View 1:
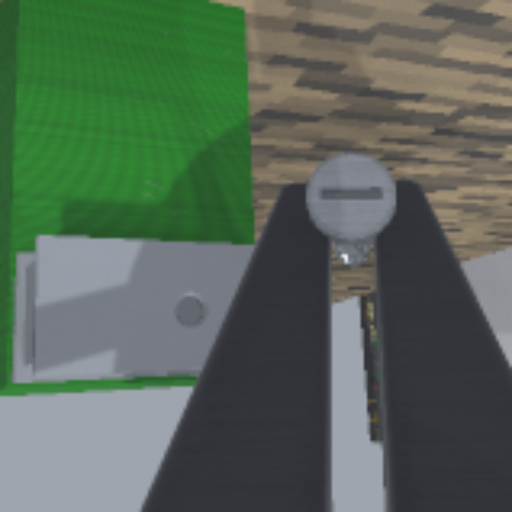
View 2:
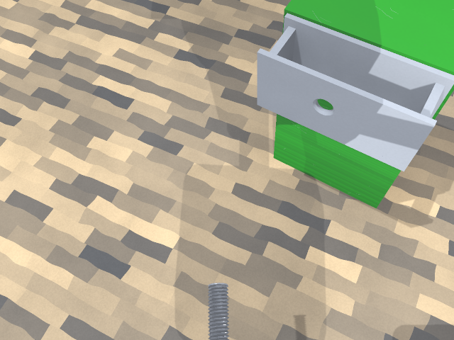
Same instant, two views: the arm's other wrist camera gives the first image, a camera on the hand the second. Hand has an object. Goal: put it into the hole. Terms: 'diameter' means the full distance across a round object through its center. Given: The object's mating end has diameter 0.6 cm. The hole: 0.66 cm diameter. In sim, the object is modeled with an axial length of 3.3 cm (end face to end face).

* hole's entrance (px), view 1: [191, 309]
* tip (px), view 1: [352, 248]
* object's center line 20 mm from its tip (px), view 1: [351, 218]
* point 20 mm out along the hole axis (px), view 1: [227, 296]
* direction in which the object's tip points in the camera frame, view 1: [0.00, 0.28, 0.96]
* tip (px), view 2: [218, 284]
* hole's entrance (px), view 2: [323, 107]
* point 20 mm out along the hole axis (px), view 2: [297, 149]
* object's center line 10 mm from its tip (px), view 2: [218, 321]
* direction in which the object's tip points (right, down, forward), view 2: [-0.03, -0.89, 0.45]
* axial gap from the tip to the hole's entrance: 71.6 mm
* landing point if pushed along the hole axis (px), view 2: [326, 109]
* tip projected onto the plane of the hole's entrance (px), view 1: [186, 308]
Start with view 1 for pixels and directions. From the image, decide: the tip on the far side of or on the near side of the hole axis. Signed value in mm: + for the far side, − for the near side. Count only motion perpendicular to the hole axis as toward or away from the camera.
-1.1
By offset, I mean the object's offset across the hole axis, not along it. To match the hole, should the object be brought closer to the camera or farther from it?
Farther
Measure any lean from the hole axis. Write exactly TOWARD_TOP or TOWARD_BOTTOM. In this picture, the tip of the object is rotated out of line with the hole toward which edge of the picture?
TOWARD_BOTTOM
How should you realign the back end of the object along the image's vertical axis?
Tilt it down
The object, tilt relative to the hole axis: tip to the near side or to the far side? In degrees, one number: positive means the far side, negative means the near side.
31.4
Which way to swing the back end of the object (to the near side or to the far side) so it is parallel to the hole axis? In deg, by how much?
31.4° to the far side
